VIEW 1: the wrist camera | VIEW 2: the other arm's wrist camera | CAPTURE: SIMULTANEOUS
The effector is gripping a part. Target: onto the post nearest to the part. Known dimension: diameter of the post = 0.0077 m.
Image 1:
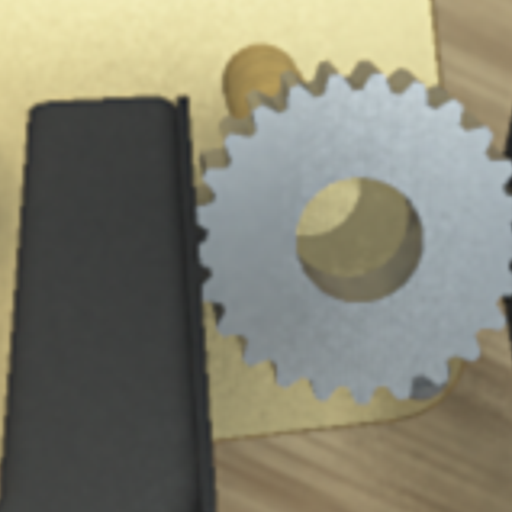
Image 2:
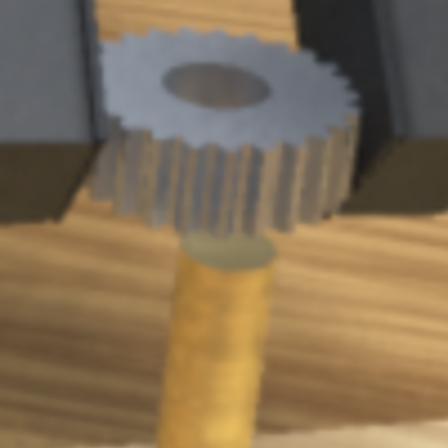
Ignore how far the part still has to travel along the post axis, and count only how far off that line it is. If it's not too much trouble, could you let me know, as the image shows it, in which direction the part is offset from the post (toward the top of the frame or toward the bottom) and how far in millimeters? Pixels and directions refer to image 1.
Toward the bottom of the frame, 1 mm
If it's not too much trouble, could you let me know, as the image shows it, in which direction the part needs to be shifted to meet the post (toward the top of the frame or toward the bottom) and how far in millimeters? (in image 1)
Toward the top of the frame, 1 mm
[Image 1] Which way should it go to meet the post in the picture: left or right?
Left
